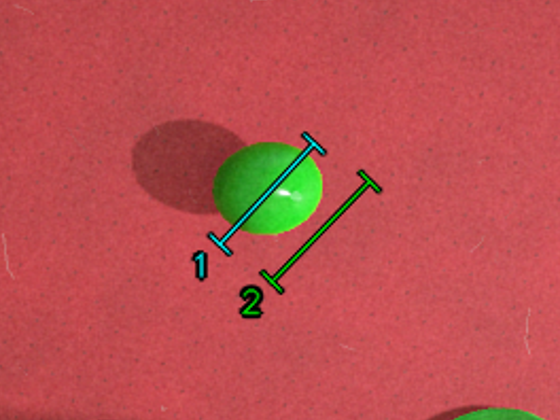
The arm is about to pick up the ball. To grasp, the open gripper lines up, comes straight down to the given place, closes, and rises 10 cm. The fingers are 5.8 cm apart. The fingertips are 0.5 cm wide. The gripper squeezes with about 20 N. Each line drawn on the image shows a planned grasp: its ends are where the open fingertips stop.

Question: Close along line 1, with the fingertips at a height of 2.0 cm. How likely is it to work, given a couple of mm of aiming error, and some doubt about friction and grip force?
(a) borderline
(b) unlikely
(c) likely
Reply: c
